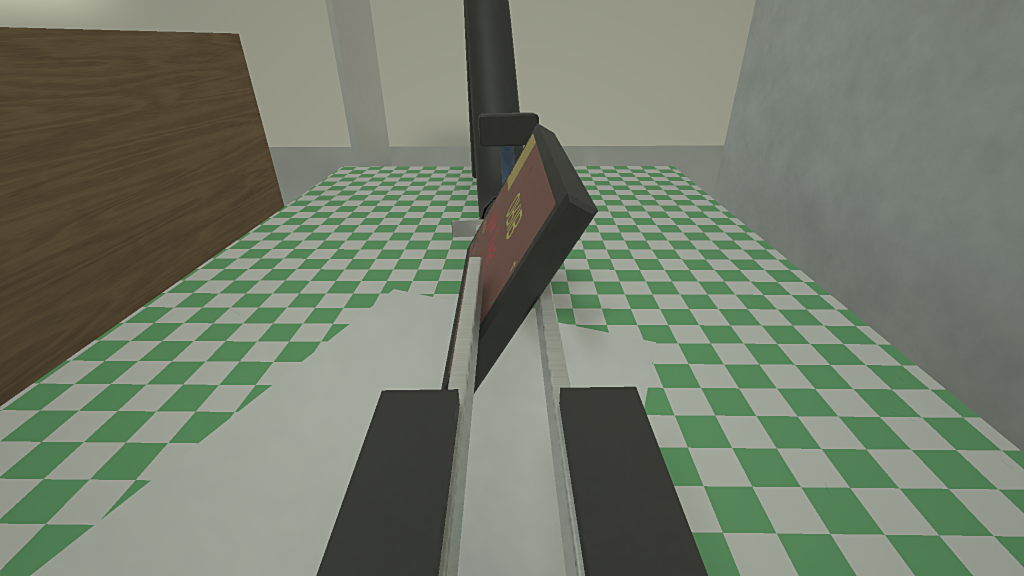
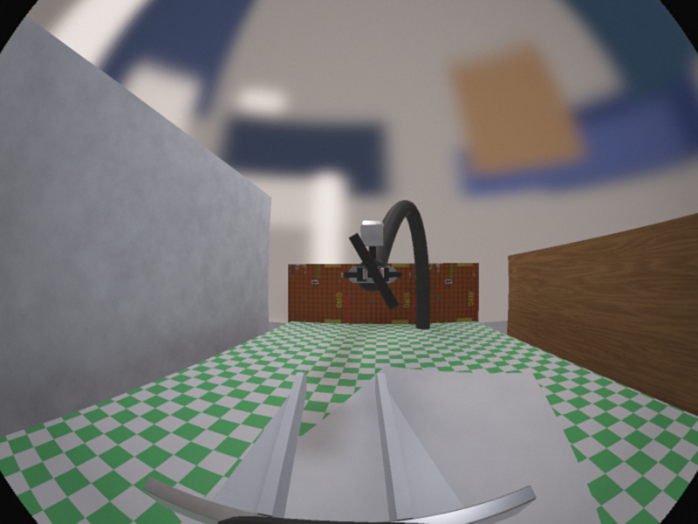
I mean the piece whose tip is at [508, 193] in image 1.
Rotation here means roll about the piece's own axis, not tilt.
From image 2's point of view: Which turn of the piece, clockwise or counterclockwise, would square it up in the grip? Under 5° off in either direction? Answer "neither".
clockwise
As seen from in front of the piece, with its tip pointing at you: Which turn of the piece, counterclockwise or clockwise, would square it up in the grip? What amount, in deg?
30° clockwise
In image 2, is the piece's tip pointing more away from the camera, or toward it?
toward
